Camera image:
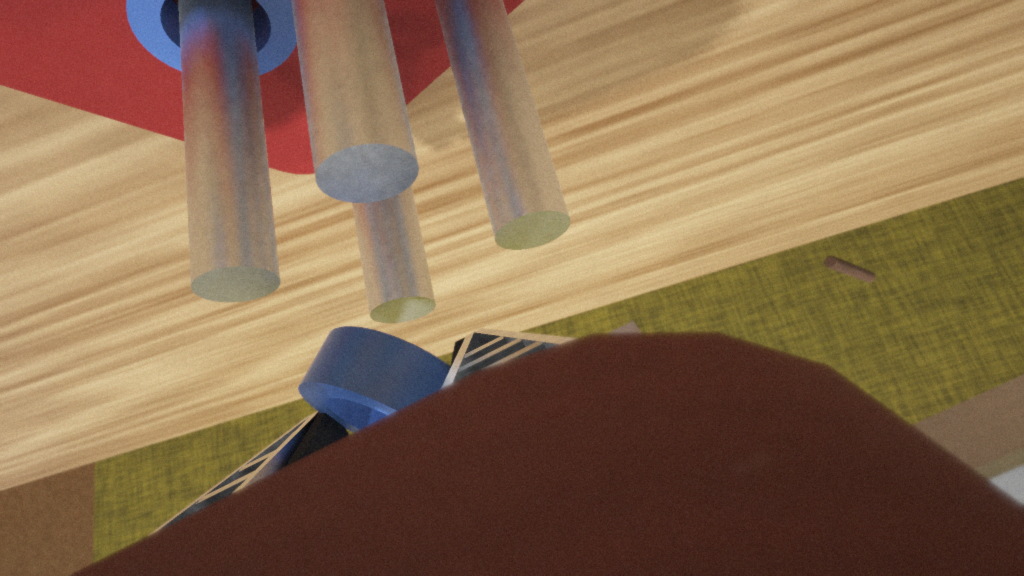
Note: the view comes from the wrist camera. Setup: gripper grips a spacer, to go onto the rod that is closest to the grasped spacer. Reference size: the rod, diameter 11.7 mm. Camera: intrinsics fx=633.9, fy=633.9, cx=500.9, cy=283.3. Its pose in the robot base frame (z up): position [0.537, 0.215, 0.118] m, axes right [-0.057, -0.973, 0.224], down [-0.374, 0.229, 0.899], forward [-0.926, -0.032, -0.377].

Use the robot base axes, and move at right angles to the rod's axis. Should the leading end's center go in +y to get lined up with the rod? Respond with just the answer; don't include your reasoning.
No
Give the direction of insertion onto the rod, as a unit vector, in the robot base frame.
[0.00, 0.00, -1.00]
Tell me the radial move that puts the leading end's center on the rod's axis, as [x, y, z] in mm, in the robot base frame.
[-1.7, -1.7, 0.0]
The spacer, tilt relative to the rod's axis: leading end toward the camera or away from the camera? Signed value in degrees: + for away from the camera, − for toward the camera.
6
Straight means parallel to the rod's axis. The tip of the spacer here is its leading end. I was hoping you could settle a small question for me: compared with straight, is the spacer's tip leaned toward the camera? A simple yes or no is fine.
No
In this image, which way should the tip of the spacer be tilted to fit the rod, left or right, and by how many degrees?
Left, 34 degrees
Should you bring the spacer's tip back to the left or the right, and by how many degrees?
The left, 34°
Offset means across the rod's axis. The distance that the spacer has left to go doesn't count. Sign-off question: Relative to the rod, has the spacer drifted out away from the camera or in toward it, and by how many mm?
In toward the camera, 1 mm
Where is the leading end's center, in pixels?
(401, 368)
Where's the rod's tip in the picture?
(403, 310)
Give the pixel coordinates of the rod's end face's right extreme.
(435, 304)
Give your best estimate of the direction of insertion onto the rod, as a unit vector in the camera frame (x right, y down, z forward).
[-0.22, -0.90, 0.38]
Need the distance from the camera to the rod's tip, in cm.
11.3 cm
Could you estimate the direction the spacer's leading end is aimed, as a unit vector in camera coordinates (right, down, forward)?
[0.35, -0.80, 0.48]
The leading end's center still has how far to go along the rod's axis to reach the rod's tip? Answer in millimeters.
11 mm
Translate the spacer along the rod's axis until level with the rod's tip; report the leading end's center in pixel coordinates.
(391, 309)
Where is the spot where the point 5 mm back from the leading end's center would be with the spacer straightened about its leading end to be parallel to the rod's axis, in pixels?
(407, 397)
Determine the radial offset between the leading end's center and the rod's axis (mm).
2
